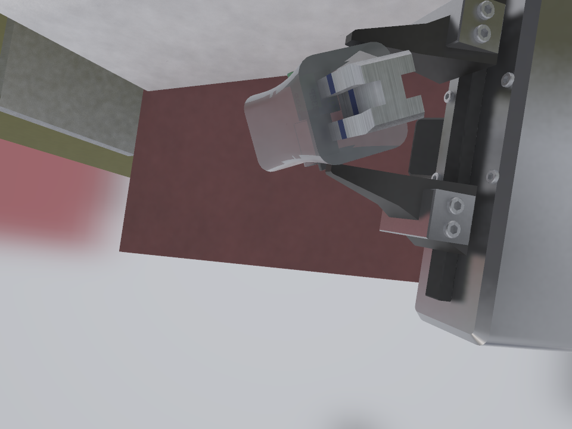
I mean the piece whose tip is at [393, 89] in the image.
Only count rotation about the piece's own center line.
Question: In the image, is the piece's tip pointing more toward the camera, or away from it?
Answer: Toward
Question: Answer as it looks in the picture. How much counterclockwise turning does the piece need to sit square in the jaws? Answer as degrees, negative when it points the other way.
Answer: -25.2
